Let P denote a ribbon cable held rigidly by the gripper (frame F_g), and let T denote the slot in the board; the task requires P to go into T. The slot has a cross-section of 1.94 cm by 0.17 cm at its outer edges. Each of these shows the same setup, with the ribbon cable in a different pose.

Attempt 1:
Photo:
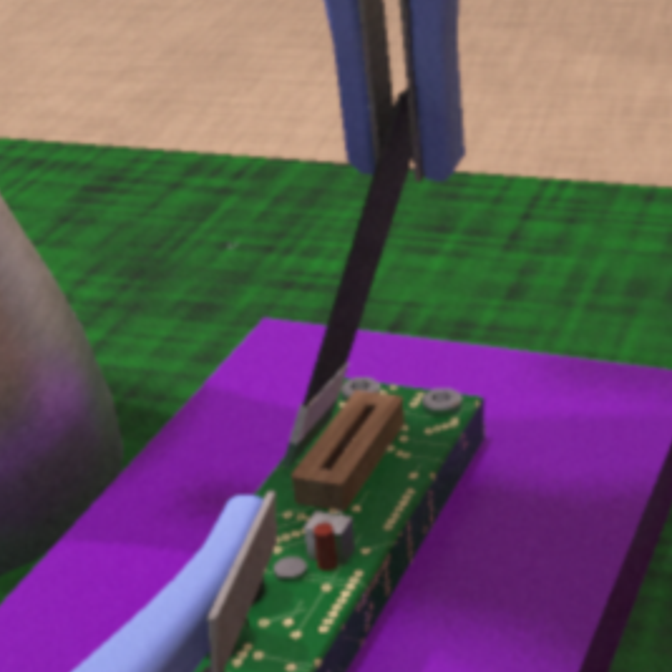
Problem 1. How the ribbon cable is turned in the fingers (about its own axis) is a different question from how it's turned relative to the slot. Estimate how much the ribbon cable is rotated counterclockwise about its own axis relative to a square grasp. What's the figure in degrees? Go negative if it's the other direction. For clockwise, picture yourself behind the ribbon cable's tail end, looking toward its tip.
6
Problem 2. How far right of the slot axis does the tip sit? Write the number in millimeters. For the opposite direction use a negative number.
-6.4
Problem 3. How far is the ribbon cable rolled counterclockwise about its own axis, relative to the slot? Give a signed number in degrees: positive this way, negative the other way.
4
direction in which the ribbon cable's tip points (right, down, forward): [-0.32, 0.84, 0.44]

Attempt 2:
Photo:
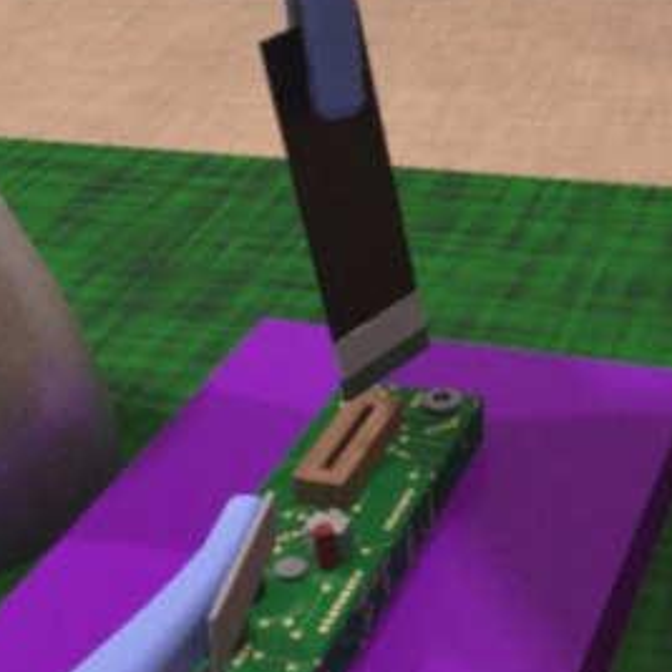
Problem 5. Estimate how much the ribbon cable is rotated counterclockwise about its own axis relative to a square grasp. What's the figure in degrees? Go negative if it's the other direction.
29
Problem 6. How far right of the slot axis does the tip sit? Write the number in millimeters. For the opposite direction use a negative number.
7.1
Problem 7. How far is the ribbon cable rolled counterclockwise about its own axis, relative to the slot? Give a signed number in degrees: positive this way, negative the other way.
-21
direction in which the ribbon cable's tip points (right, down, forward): [0.16, 0.84, 0.51]

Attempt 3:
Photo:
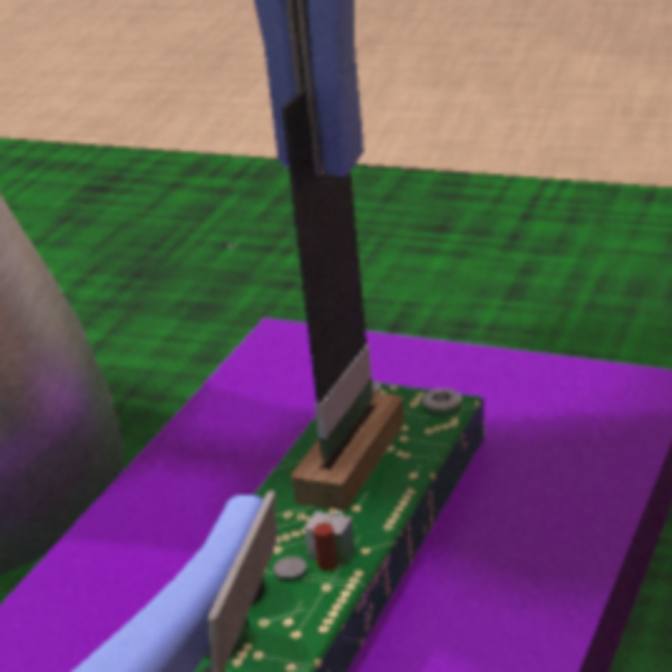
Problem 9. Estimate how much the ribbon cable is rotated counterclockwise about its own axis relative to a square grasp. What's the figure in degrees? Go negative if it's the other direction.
0
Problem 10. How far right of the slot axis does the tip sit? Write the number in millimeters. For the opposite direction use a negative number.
0.0
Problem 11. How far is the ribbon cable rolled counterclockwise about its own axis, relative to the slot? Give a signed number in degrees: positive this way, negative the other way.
0
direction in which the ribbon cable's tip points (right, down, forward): [0.04, 0.84, 0.55]

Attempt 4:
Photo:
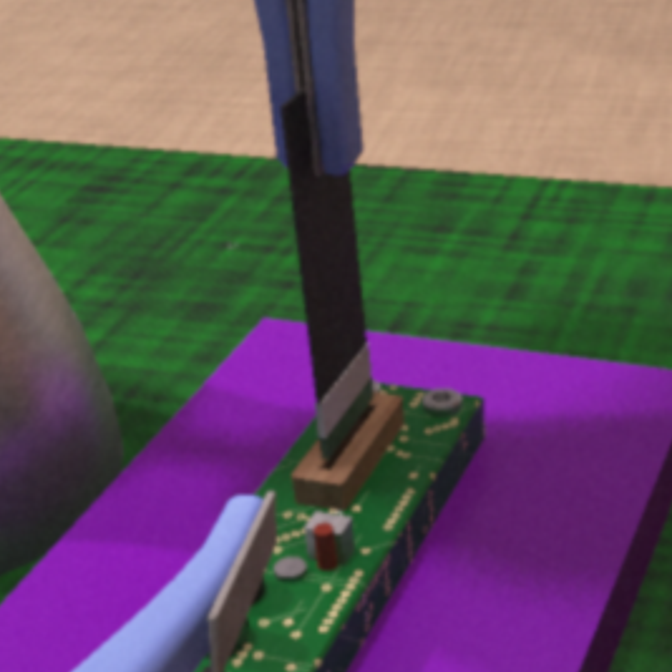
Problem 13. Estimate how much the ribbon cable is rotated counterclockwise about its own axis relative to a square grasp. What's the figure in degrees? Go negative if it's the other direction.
0
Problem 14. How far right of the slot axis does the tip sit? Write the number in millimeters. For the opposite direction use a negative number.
0.0
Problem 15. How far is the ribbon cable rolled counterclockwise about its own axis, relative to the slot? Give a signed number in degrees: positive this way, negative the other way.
0
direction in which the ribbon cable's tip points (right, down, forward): [0.04, 0.84, 0.54]

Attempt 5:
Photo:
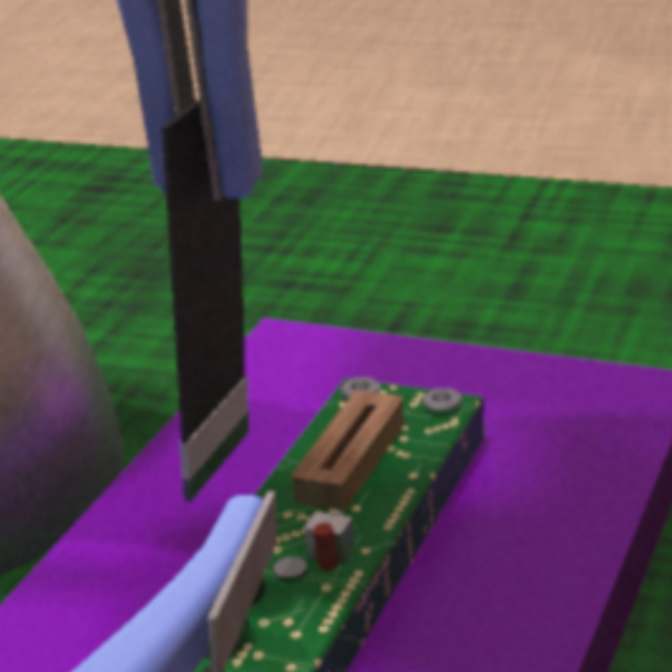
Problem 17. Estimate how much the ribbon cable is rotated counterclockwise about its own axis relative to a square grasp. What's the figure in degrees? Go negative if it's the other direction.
-12
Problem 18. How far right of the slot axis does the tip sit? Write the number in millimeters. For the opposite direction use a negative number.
-20.1
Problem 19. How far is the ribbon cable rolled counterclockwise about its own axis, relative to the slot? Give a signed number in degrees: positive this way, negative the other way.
0
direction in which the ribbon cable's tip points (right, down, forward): [-0.06, 0.82, 0.57]
